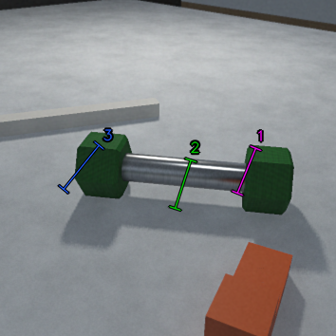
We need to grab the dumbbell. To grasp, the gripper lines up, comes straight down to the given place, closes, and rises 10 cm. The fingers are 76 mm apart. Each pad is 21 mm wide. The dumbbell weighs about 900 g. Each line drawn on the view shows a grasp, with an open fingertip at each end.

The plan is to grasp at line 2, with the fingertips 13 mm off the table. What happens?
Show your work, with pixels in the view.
Open fingertips: (175, 208) and (190, 160)
Way in: clear.
The fingers overlap it by 23 mm from their tips.
Width at the pads: 24 mm
Once gripped, the pads press on it head-on.
Weight: about 900 g
Center of mass: (184, 172), 0 mm horizontally from the middle of where it's gripped
The pads can hold that.
Answer: It's held firmly, and lifts cleanly.
